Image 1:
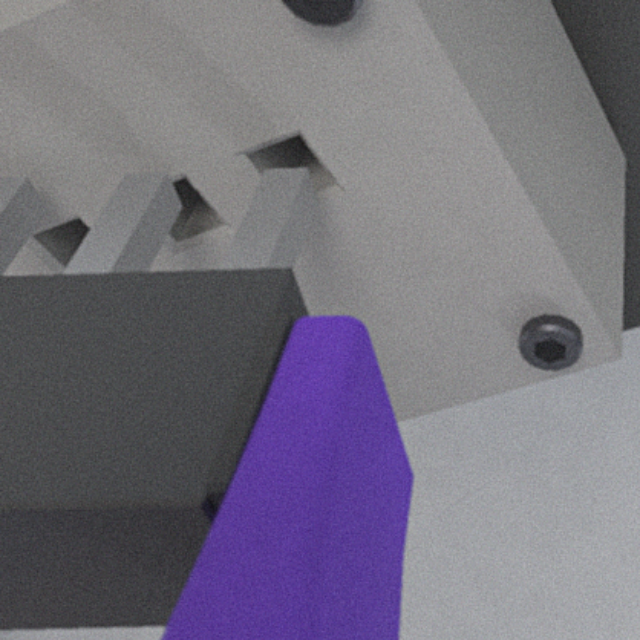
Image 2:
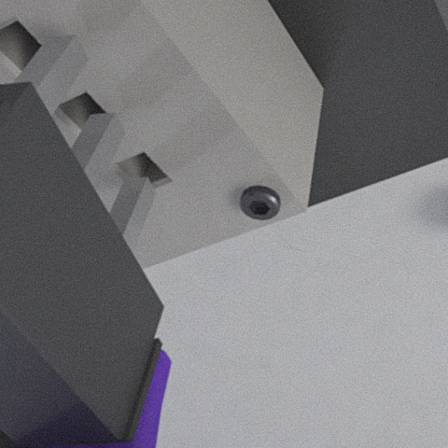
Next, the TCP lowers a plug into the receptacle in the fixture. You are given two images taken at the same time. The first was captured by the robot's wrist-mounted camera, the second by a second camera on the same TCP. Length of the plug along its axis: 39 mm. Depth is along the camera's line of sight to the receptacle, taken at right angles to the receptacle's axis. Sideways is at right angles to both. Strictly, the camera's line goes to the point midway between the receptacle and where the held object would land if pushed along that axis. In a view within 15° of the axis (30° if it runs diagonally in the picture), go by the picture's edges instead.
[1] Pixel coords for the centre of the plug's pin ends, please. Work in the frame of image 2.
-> (108, 124)

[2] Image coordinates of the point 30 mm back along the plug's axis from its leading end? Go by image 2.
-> (19, 287)

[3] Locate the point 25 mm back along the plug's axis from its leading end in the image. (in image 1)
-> (31, 403)

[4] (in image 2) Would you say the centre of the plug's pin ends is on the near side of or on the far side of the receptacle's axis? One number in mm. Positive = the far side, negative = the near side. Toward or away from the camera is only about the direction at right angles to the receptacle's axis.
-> -2.9

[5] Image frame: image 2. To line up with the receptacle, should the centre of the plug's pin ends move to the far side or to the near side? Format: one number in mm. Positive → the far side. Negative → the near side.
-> 2.9

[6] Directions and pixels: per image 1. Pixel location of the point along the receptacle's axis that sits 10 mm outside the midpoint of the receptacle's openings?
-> (140, 287)

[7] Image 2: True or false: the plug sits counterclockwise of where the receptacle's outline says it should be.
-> False.

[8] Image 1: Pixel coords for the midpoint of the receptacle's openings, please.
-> (178, 215)

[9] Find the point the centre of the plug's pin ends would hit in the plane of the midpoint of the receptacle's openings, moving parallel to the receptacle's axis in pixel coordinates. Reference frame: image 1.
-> (162, 175)

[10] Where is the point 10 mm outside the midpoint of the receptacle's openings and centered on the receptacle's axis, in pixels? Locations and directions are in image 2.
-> (58, 160)

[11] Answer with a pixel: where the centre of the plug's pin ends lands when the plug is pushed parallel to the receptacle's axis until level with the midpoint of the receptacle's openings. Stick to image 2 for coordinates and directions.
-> (113, 115)

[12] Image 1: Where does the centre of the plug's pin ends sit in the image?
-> (154, 190)

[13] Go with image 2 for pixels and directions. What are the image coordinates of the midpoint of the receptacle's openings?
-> (84, 116)

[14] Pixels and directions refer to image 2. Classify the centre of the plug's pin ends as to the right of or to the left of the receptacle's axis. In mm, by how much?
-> right, 3.2 mm
